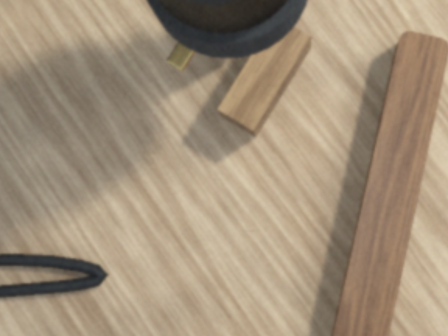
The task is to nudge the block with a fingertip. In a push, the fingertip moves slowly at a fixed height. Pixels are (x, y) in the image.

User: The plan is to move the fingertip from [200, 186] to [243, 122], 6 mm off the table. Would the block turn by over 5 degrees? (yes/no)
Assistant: no
